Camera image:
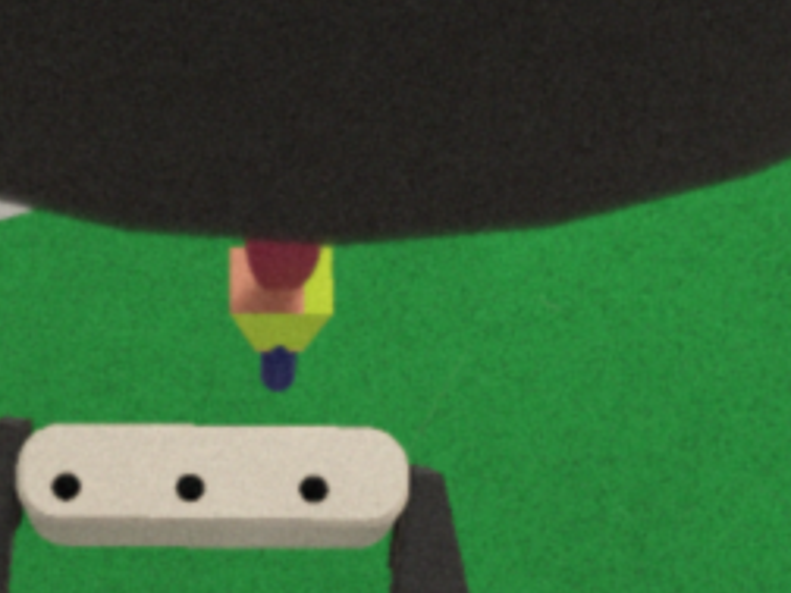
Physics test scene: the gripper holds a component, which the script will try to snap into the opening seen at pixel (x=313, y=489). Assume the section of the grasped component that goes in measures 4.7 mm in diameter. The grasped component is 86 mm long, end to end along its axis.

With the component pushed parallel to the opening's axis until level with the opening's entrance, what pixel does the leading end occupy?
(254, 491)
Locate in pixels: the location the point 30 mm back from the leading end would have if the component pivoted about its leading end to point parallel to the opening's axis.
(295, 289)
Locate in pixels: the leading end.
(277, 378)
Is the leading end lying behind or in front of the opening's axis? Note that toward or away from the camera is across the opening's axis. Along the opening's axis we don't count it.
In front
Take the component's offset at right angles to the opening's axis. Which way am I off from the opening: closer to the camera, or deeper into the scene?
Closer to the camera.
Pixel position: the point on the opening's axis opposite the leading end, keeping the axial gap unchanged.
(354, 375)
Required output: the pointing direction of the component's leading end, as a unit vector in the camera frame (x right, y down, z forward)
[0.03, 0.29, 0.96]
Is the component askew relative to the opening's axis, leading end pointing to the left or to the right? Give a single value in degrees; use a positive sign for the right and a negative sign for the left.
2.9
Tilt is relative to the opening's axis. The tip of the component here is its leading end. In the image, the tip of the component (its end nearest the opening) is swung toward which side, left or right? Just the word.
right
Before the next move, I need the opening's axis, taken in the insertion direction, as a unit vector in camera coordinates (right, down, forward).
[-0.02, 0.29, 0.96]
